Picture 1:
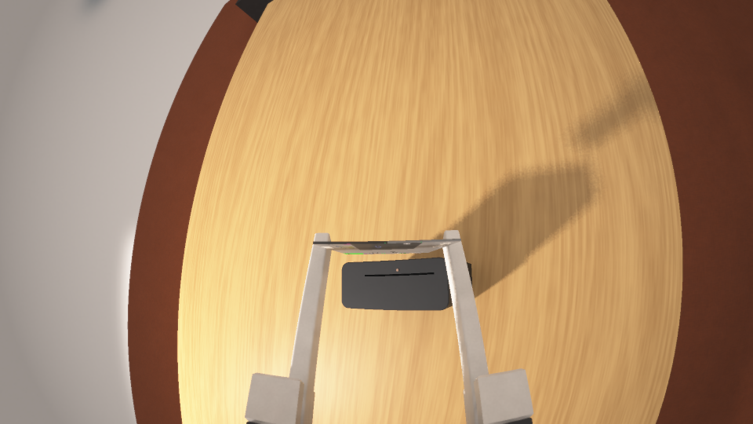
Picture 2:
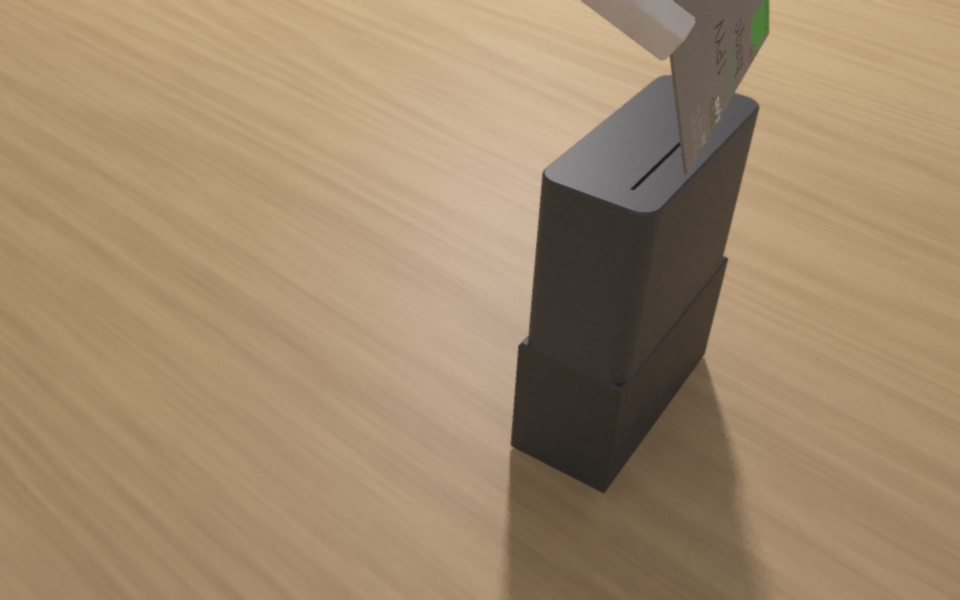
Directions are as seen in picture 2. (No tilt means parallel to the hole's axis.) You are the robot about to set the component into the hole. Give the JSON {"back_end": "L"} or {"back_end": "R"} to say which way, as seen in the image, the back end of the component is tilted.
{"back_end": "L"}

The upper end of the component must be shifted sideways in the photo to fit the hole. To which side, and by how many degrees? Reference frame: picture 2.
Right, 11°

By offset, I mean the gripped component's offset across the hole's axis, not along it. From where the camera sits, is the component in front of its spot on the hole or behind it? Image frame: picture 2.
in front

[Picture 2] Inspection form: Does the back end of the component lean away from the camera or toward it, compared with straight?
The back end leans 23° toward the camera.

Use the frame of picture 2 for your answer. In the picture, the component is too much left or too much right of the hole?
Too much right

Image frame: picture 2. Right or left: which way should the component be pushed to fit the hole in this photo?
It should be pushed to the left.
